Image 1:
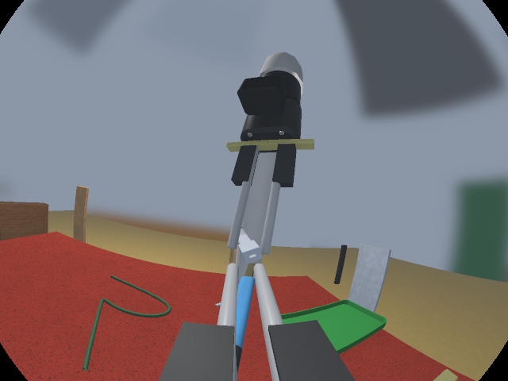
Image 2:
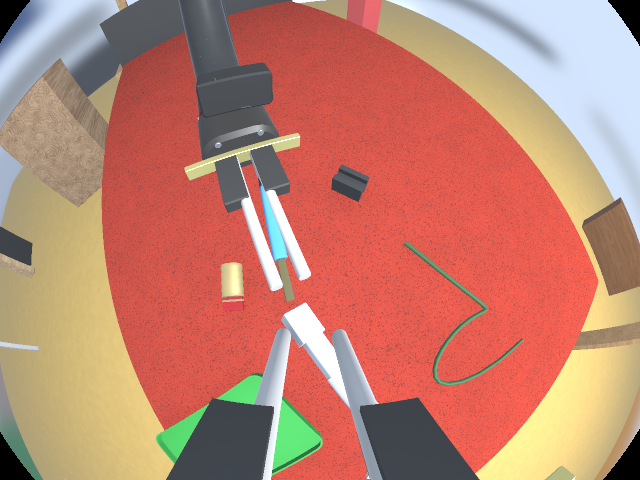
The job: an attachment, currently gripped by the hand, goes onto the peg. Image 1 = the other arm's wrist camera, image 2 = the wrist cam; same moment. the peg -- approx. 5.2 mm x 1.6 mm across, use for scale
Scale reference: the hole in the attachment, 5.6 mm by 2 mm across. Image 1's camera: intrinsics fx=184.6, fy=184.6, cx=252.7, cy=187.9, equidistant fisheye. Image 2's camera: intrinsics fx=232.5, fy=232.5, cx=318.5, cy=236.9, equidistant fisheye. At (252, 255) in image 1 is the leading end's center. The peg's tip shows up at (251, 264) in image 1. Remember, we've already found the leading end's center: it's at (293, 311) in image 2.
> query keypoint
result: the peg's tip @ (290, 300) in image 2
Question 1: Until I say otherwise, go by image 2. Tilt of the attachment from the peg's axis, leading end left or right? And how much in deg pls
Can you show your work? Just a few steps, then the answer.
Leading end at (293, 311)
30 mm back along its center line: (326, 357)
If it were straight, that would be at (307, 365)
The difference has a component of 19.5 px right
At about 1.95 px/mm, that's 19.5 / 1.95 = 10.0 mm
Its rear end leans asin(10.0 / 30) = 19° that way, so its leading end points left
Answer: 19° left
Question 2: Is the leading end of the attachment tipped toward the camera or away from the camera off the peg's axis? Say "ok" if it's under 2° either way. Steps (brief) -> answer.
If it were straight, the attachment would be seen about 82° from end-on
It's seen about 79° from end-on
Its rear end leans 82 - 79 = 3° toward the camera, so its leading end points away from the camera
Answer: away
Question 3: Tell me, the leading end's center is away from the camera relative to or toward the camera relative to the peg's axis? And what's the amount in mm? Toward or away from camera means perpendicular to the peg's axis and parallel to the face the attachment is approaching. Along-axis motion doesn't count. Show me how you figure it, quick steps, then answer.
Image 2: leading end at (293, 311), peg at (290, 300)
Image 1: leading end at (252, 255), peg at (251, 264)
Let g be the gap along the axis, d the offset away from image 2's camera, and s the offset to the right in image 2
s ≈ 0.0 mm
In image 2 it looks 5.8 mm out along the axis: 0.98 g + 0.19 d = 5.8
In image 1 it looks 6.1 mm out along the axis: 0.38 g - 0.91 d - 0.18 s = 6.1
Solving: g = 6.7 mm, d = -3.9 mm
Answer: 3.9 mm toward
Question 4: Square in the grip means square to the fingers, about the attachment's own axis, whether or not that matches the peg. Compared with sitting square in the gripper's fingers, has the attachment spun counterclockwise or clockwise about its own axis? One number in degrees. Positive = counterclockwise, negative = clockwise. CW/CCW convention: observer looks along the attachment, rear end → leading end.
-16
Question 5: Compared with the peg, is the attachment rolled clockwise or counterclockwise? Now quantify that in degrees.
16° clockwise
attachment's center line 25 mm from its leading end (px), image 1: (245, 245)
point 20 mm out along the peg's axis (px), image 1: (254, 255)
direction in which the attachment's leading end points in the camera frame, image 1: [0.25, 0.04, -0.97]
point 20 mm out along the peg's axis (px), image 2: (299, 335)
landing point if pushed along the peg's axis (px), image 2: (290, 299)
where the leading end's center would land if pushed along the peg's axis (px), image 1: (252, 259)
